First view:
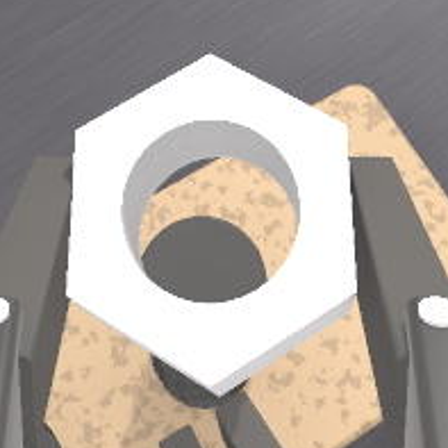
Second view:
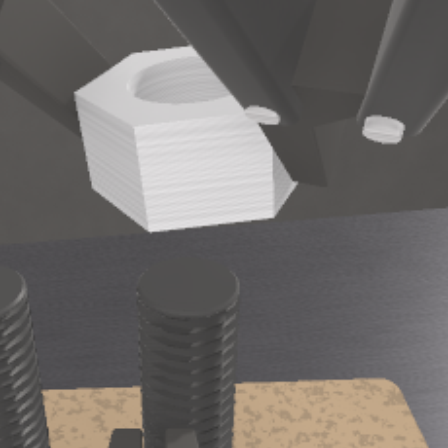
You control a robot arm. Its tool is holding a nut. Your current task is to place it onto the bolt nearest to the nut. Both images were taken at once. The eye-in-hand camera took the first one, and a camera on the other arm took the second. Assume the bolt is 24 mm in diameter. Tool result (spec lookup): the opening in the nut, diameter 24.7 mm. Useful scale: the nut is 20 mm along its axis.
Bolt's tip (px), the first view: (201, 280)
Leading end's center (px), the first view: (218, 236)
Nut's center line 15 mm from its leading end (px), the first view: (212, 215)
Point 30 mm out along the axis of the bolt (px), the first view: (199, 230)
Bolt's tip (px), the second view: (188, 282)
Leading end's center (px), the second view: (201, 176)
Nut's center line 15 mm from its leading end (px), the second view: (195, 105)
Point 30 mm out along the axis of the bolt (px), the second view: (188, 157)
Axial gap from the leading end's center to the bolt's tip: 2.6 cm
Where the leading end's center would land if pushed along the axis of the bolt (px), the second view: (200, 285)
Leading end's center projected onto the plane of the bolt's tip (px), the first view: (218, 280)
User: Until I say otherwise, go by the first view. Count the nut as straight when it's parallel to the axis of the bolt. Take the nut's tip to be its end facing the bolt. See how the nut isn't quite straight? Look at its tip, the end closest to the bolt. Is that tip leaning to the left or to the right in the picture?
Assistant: Right
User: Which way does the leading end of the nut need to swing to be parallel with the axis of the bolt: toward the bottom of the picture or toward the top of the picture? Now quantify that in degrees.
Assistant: 5 degrees down
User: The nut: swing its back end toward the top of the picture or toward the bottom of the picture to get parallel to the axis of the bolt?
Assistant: Up
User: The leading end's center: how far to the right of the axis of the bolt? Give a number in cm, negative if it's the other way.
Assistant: 0.3
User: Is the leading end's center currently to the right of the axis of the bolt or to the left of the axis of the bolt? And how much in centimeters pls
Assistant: 0.3 cm right
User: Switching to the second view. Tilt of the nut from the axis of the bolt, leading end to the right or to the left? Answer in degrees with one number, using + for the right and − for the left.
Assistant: 5
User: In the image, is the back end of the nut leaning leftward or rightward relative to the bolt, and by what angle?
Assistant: Leftward, 5°
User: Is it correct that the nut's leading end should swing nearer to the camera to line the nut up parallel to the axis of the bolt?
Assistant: Yes
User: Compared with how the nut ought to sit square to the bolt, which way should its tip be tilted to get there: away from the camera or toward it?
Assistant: Toward it
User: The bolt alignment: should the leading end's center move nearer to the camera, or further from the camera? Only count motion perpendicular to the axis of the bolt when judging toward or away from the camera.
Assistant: Further
